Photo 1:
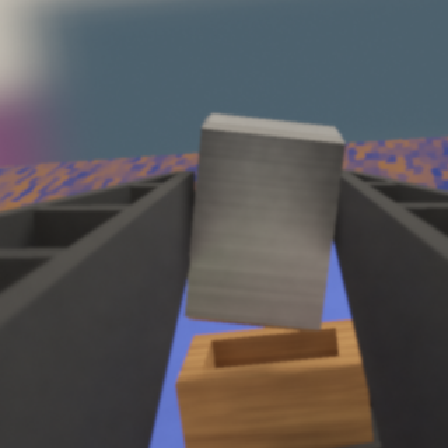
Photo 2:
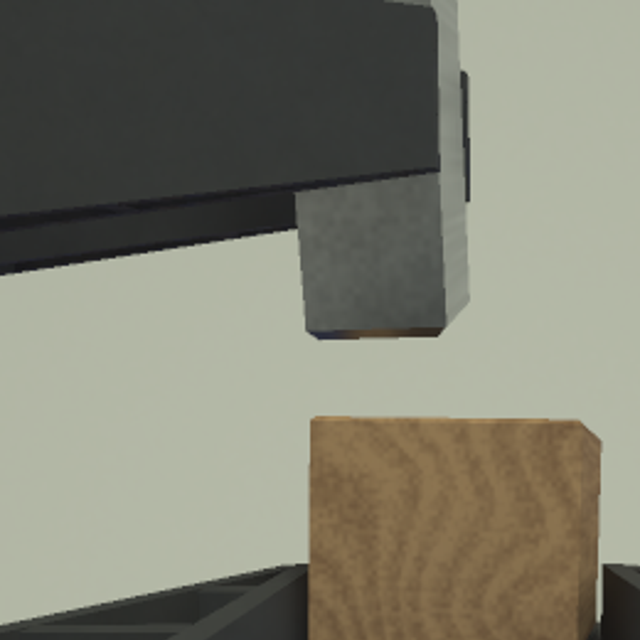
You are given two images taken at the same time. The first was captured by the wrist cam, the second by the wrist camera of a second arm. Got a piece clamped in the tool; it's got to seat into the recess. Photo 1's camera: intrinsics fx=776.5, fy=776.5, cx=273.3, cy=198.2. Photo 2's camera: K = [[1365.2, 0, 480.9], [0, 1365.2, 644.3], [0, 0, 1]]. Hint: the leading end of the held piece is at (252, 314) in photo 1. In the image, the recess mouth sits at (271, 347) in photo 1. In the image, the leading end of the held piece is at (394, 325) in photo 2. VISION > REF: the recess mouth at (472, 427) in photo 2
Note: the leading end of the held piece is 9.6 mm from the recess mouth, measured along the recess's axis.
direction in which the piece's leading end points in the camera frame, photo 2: [0.04, 0.94, 0.33]
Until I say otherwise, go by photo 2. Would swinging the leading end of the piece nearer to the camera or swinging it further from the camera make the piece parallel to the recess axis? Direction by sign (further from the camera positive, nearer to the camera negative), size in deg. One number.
-13
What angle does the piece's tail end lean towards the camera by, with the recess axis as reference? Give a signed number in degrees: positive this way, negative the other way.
13
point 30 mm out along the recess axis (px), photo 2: (478, 95)
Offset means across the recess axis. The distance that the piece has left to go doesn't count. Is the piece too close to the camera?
No.
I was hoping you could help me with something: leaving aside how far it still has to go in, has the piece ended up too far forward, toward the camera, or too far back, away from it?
back
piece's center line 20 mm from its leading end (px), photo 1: (265, 202)
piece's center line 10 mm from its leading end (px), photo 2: (388, 214)
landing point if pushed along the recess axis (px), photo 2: (393, 427)
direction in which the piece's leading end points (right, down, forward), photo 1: [-0.11, 0.97, 0.23]
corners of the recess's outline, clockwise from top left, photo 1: (211, 340), (335, 327), (339, 356), (202, 370)
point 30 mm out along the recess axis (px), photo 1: (251, 189)
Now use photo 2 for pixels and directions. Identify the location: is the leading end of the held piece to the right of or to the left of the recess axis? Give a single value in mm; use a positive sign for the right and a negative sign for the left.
-7
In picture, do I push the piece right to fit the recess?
Yes
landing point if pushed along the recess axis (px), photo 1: (259, 366)
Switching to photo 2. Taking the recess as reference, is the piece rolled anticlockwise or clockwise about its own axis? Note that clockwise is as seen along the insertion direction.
anticlockwise
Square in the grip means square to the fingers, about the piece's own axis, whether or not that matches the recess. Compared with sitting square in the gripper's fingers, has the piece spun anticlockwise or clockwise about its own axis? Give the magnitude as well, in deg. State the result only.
0 degrees
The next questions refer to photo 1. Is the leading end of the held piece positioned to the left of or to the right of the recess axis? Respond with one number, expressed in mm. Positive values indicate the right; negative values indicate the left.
-3
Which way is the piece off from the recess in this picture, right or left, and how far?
Left, 3 mm
